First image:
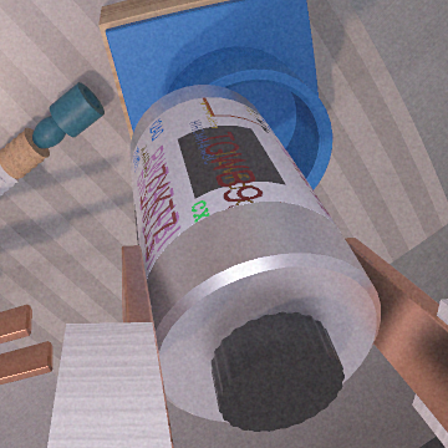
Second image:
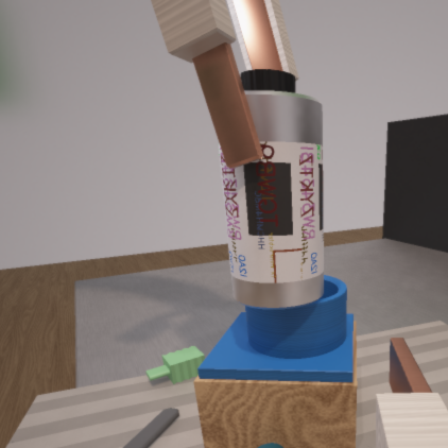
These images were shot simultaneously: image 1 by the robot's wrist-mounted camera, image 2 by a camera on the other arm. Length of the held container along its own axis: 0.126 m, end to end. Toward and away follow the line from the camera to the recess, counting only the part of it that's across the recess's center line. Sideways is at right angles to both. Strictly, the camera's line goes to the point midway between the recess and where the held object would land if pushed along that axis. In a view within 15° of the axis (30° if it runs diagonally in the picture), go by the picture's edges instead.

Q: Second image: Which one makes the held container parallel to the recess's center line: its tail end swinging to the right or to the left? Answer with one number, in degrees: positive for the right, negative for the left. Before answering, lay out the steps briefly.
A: Leading end at (279, 295)
50 mm back along its center line: (275, 218)
If it were straight, that would be at (274, 218)
The difference has a component of 0.6 px to the right
At about 1.64 px/mm, that's 0.6 / 1.64 = 0.4 mm
Its tail end leans asin(0.4 / 50) = 0° that way
Final answer: 0
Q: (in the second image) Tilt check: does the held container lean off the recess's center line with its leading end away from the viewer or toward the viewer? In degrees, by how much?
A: Toward, 1°
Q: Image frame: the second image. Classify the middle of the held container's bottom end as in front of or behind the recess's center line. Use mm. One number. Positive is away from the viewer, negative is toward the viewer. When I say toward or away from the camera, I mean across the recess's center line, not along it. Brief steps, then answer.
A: The second image: leading end at (279, 295), recess at (295, 286)
The first image: leading end at (199, 150), recess at (253, 152)
Let g be the gap along the axis, d the offset away from the second image's camera, and s the offset to the right in the second image
s ≈ -11.6 mm
In the second image it looks -5.1 mm out along the axis: 0.95 g + 0.31 d + 0.01 s = -5.1
In the first image it looks -19.5 mm across the axis (right is positive): 0.99 d - 0.12 s = -19.5
Solving: g = 1.6 mm, d = -21.1 mm
Final answer: -21.1
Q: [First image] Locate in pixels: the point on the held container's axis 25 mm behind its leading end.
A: (210, 178)
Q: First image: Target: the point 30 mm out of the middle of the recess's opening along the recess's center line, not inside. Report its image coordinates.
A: (271, 186)
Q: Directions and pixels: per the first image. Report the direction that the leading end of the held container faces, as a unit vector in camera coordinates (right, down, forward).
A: [-0.01, -0.51, 0.86]
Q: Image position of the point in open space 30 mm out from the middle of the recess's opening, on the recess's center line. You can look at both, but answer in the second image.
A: (294, 245)
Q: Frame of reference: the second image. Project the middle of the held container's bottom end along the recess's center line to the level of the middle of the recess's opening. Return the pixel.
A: (279, 297)
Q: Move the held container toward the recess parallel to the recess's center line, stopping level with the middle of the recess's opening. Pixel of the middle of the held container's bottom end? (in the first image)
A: (199, 148)
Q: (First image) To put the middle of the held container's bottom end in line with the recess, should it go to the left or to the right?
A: Right
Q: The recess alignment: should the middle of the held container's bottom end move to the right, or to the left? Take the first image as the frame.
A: Right
